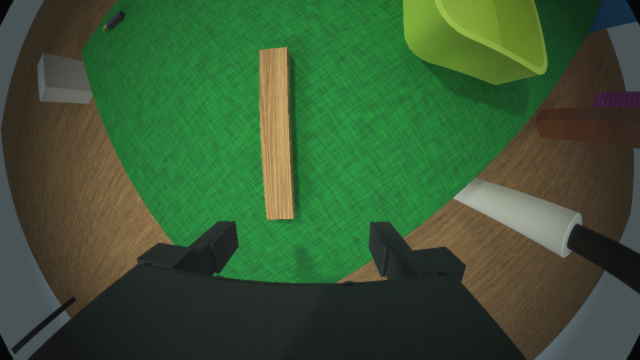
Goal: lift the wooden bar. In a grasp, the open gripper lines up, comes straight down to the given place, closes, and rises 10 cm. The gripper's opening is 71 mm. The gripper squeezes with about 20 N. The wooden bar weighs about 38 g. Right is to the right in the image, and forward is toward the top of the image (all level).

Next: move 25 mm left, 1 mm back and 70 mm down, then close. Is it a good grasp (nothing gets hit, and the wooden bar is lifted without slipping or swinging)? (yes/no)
no

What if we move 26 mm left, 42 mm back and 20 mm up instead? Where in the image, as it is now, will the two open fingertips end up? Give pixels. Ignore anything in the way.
(197, 307) and (319, 320)

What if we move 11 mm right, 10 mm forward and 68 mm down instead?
(278, 188) and (365, 188)

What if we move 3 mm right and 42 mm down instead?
(261, 210) and (360, 210)

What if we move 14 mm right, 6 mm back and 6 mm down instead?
(265, 239) and (389, 238)

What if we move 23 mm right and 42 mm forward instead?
(275, 156) and (416, 156)

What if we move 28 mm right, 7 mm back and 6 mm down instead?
(290, 242) and (412, 238)

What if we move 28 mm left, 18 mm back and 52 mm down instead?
(230, 225) and (317, 227)

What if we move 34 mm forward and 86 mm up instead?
(76, 243) and (507, 261)
